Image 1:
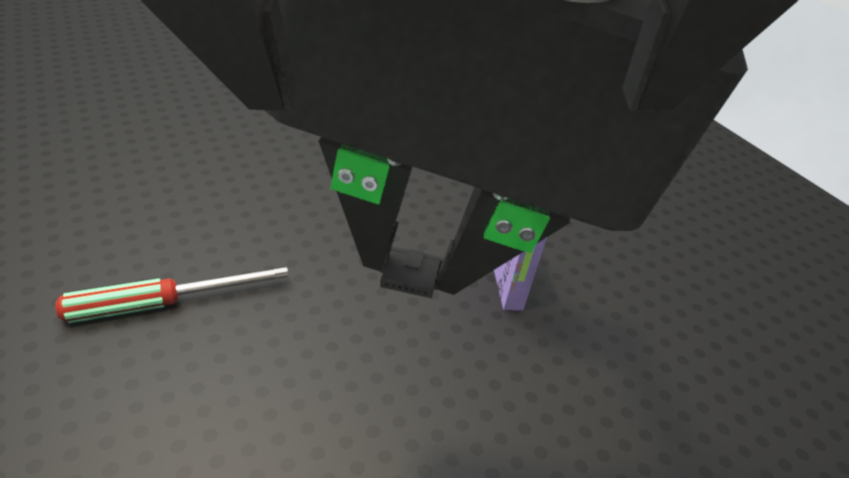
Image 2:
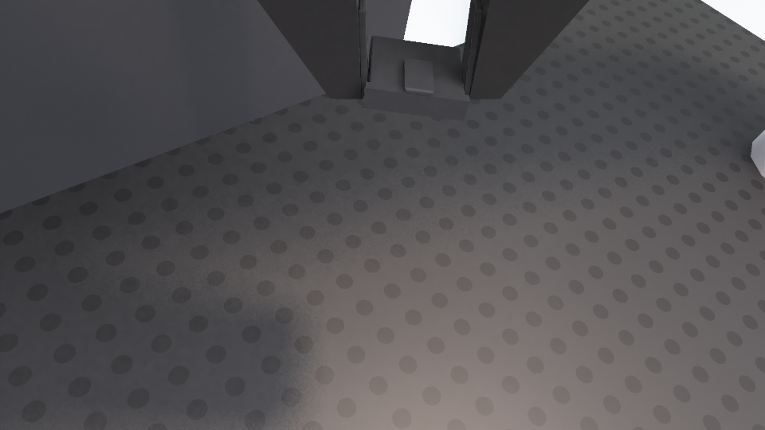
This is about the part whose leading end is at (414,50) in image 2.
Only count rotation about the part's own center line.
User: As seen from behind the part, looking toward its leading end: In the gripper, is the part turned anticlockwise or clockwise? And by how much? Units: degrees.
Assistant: 9 degrees clockwise
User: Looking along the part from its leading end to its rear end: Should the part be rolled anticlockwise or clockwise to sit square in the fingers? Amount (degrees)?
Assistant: 9 degrees clockwise
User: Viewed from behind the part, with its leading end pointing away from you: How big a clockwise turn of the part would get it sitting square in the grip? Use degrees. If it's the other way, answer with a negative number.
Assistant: -9
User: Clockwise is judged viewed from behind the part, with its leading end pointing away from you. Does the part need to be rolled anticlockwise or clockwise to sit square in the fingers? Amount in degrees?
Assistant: 9 degrees anticlockwise
